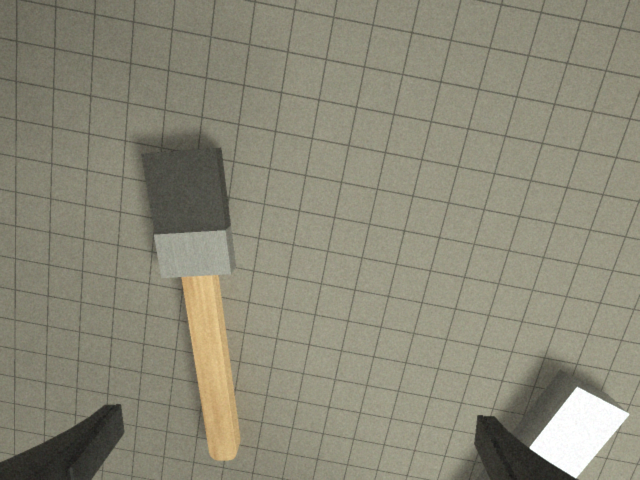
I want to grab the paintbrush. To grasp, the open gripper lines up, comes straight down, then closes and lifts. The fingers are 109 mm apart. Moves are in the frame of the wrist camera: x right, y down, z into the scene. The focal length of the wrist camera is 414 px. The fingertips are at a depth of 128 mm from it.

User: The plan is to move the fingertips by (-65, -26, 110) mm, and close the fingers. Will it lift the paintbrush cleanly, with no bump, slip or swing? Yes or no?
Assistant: No
